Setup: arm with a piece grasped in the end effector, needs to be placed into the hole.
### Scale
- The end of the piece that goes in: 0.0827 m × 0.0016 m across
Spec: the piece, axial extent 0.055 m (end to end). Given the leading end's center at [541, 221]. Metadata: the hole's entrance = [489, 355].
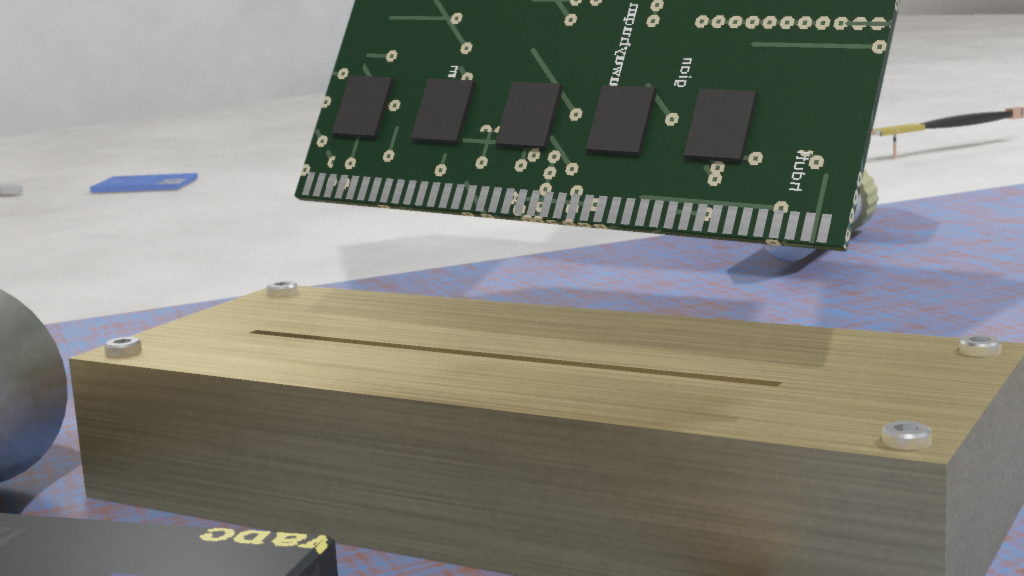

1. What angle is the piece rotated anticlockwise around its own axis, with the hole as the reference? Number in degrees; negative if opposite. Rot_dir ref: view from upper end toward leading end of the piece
-1.6
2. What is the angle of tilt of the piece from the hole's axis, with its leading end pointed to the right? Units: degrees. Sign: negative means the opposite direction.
-17.6
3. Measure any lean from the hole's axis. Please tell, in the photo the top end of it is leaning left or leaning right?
right
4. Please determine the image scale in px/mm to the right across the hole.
7.3
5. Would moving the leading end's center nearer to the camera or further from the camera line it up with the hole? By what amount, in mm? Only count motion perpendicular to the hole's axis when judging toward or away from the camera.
further, 3.7 mm
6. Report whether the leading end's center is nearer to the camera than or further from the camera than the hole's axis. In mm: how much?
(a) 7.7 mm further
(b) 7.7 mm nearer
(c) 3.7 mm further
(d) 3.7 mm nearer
d
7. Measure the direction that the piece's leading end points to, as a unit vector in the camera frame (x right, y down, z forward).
[-0.25, 0.94, -0.23]
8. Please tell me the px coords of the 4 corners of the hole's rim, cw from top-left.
[256, 333], [264, 330], [770, 380], [765, 385]
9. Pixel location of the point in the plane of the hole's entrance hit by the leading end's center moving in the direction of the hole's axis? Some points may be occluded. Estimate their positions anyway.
[547, 359]
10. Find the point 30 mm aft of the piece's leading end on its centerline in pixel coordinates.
[595, 18]
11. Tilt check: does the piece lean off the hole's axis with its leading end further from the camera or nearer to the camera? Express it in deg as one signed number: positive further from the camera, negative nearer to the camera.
-27.4
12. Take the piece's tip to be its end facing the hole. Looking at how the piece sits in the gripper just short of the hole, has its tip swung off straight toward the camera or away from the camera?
Its tip has swung 27.4° toward the camera.
